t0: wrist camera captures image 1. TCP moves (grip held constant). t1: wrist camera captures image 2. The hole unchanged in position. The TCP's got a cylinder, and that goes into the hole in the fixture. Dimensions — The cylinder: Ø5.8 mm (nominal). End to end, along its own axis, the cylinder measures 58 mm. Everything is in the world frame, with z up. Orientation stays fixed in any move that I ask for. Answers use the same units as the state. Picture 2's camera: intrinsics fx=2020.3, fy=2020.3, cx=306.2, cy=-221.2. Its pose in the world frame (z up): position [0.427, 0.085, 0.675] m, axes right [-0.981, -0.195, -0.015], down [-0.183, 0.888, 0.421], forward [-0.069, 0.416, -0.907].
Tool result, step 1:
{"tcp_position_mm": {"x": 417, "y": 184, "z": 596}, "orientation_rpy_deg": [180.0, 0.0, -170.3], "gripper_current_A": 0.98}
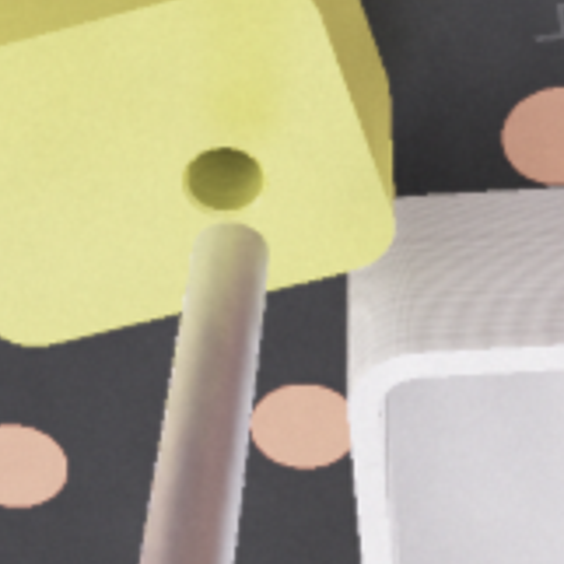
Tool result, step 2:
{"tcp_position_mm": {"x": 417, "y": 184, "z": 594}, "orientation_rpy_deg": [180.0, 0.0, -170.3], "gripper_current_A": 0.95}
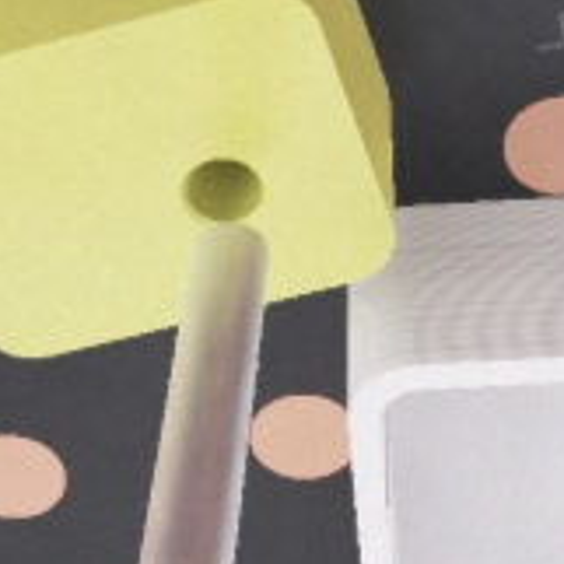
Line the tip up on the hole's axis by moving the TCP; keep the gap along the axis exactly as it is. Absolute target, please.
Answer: {"x": 418, "y": 184, "z": 594}
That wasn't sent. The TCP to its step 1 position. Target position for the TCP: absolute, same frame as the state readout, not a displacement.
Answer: {"x": 417, "y": 184, "z": 596}
